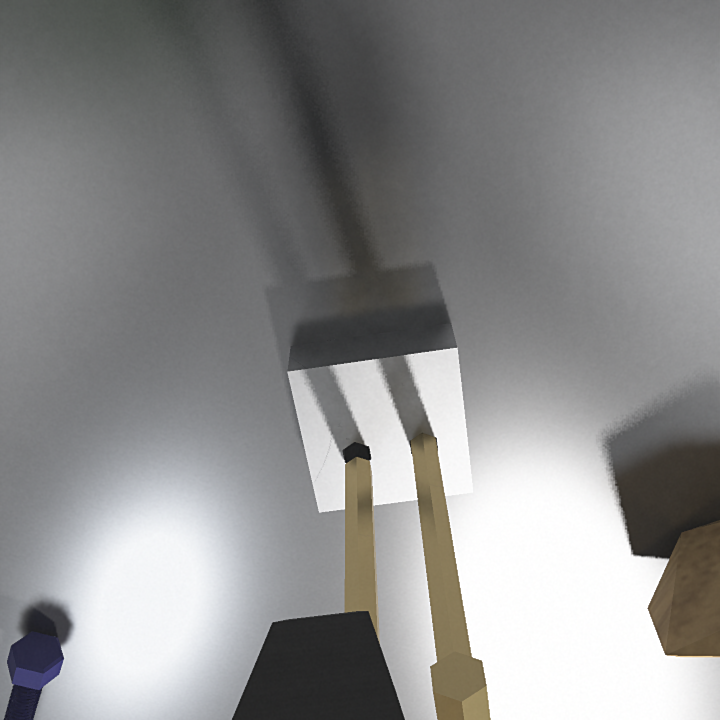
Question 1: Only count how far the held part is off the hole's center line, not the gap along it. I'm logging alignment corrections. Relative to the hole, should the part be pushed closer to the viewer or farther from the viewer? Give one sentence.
It should be pushed closer to the viewer.
